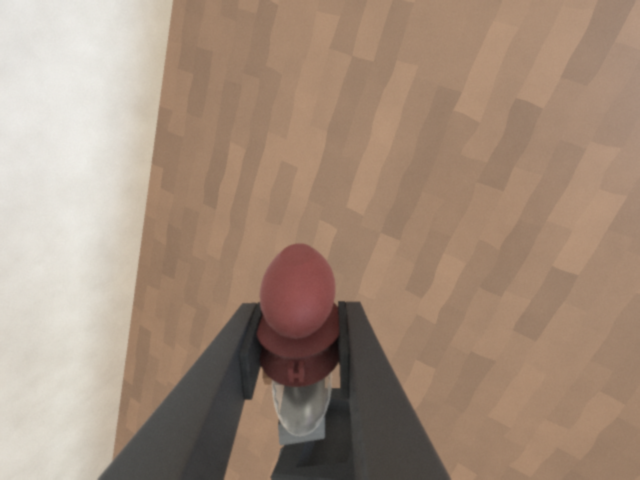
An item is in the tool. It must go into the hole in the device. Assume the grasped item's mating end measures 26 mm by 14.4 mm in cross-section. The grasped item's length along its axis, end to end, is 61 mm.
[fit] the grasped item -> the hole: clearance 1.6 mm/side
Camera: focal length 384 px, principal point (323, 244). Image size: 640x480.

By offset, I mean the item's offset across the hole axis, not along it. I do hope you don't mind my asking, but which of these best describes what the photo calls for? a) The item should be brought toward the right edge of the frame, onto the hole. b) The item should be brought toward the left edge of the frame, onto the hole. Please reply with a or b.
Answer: a

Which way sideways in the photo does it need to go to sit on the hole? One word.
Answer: right

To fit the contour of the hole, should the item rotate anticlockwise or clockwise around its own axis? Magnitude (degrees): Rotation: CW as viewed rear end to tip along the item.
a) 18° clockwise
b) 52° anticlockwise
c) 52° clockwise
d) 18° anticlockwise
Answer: a

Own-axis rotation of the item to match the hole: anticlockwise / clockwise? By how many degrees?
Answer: Clockwise, 18°

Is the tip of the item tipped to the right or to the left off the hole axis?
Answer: Left

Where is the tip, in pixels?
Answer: (304, 416)

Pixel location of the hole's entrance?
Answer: (332, 430)

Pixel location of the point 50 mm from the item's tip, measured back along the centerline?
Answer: (298, 286)

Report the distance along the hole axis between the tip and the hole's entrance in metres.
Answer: 0.0093 m

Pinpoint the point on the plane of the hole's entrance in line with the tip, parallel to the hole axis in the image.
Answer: (313, 434)

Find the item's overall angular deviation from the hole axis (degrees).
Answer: 17°
